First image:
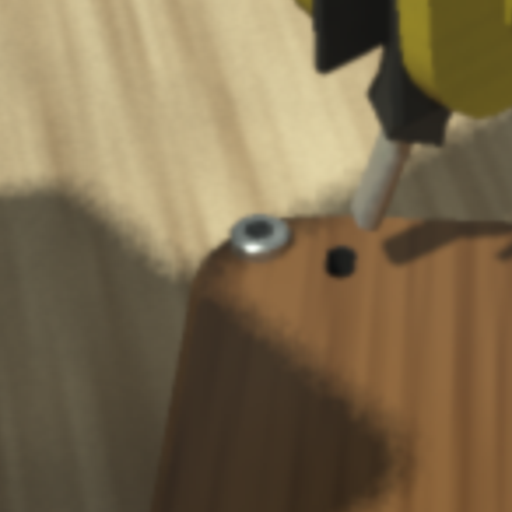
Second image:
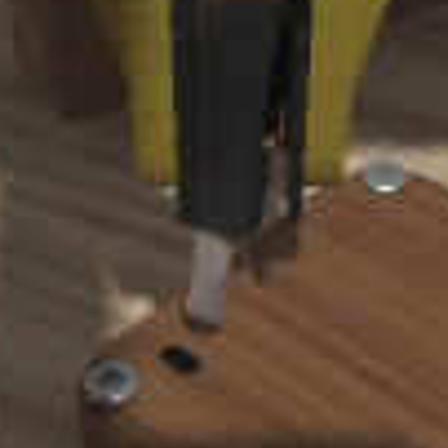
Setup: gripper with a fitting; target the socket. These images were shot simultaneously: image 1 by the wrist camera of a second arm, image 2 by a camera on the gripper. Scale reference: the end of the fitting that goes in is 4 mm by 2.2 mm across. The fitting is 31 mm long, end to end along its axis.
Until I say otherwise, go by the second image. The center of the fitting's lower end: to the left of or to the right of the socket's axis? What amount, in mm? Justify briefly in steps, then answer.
Tip at (205,314), socket at (179,359)
Gap along the axis ≈ 6.1 mm
Pushed straight in, it lands at (206,356)
Its miss has a component of 26.7 px to the right
Scale that way ≈ 9.98 px/mm
Offset = 26.7 / 9.98 = 2.7 mm
Answer: 2.7 mm right
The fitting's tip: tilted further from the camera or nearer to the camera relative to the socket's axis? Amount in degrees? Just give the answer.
15° nearer
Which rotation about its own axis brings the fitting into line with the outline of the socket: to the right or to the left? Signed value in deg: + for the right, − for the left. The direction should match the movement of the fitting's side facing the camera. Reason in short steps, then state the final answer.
Across its tip, its midline runs from (186,307) to (223,320)
Matched to the socket, that would run from (190,305) to (220,322)
So it's rolled about 18° to the right
Answer: -18
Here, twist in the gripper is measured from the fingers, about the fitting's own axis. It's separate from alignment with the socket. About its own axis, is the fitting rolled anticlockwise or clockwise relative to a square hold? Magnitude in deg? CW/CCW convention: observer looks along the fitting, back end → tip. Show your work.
Across its tip, its midline runs from (186,307) to (223,320)
Square in the fingers, that would run from (184,311) to (225,316)
So it's rolled about 24° clockwise
Answer: 24° clockwise
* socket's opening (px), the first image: (340,261)
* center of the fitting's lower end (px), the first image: (364,217)
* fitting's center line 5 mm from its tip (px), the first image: (383,169)
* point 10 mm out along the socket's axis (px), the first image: (341,167)
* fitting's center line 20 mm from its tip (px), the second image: (235,123)
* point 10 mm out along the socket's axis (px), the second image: (176,288)
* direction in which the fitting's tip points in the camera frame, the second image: [-0.15, 0.85, 0.50]
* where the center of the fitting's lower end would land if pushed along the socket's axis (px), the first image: (363,274)
